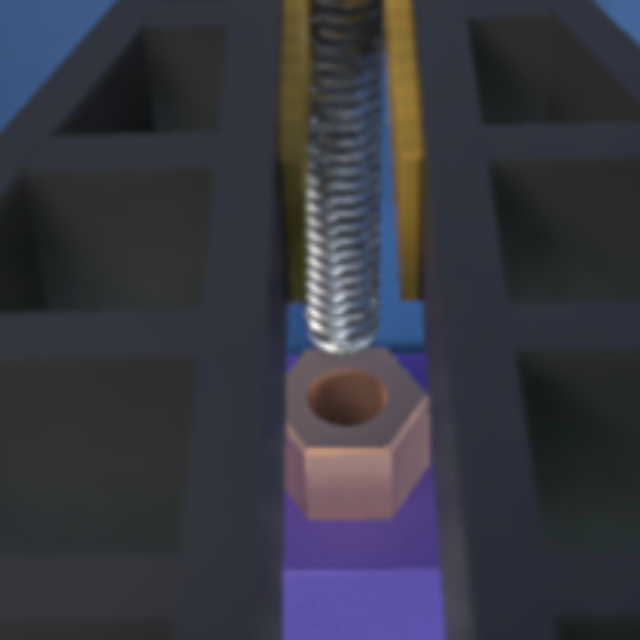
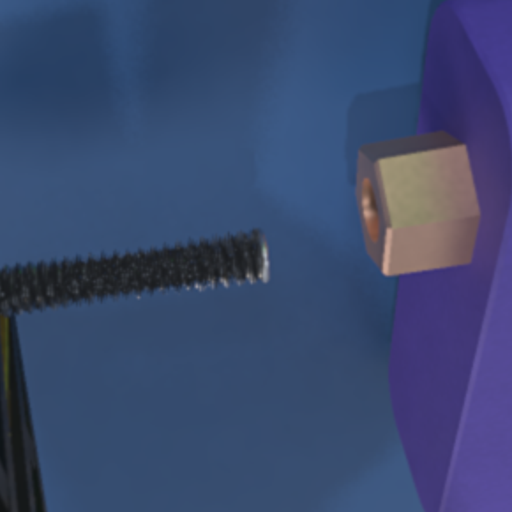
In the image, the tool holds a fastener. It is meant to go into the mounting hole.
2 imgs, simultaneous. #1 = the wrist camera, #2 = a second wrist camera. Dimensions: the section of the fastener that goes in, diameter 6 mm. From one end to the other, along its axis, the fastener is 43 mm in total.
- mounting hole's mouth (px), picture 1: [346, 396]
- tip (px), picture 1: [341, 329]
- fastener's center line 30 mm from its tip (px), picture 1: [342, 11]
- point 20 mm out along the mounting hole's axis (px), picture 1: [340, 215]
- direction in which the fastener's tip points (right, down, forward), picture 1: [0.03, 0.80, 0.59]
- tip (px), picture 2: [265, 254]
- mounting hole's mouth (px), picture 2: [370, 210]
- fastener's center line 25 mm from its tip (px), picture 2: [28, 287]
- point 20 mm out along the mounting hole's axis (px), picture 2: [176, 241]
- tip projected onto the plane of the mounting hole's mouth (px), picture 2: [379, 236]
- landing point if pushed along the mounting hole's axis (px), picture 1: [344, 428]

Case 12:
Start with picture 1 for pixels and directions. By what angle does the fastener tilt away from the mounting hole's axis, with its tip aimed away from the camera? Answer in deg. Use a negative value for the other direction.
0

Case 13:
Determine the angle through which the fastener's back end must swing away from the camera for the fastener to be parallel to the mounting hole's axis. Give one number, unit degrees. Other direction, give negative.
0

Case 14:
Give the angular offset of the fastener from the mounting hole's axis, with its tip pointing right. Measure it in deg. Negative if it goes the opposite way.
-1

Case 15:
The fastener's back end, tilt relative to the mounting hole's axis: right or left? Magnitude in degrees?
right, 1°

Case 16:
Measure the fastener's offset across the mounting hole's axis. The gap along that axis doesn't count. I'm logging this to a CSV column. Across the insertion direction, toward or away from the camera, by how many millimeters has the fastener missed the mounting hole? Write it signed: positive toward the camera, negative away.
3.6

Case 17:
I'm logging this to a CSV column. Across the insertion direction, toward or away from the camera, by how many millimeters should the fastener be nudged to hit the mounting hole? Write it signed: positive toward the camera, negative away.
-3.6
